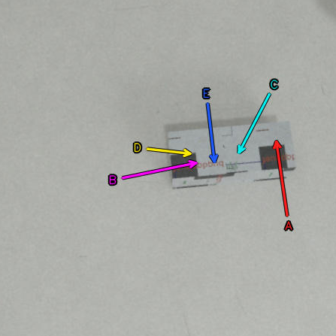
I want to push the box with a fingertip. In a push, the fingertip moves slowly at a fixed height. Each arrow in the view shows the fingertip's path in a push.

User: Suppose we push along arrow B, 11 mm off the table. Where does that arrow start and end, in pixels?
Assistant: From (122, 177) to (195, 163)

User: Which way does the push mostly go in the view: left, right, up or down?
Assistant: right

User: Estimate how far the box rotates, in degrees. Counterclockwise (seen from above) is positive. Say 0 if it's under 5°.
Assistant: 0
